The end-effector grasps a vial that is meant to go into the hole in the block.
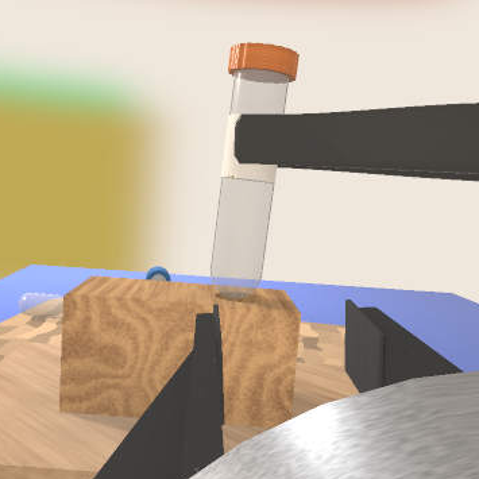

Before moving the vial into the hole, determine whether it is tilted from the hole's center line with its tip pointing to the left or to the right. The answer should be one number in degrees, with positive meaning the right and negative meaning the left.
-3

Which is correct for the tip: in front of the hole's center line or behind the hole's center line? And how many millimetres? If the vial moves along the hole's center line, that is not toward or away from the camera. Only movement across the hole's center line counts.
Unclear from this view: somewhere between 6.0 mm in front and 6.0 mm behind. I'd look again from closer, or from another side.

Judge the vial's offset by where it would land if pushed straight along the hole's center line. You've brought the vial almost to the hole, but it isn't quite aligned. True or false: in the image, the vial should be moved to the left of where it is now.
False

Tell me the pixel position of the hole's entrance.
(241, 297)

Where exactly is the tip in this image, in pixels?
(232, 297)

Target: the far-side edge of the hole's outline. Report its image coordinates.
(241, 292)

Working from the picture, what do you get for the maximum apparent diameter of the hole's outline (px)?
53

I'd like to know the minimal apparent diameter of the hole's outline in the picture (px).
10

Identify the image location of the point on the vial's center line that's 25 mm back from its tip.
(241, 230)

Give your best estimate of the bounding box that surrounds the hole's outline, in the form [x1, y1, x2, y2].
[215, 292, 267, 302]

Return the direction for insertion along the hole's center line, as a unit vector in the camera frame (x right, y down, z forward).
[-0.07, 0.99, 0.15]

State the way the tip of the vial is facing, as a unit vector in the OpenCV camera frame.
[-0.12, 0.98, 0.15]

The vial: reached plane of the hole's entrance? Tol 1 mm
Yes

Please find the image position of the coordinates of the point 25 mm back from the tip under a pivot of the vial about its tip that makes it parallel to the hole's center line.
(238, 230)

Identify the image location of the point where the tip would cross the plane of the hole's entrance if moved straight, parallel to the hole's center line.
(232, 297)

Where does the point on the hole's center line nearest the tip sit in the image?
(241, 296)

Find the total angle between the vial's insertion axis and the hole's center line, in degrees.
3
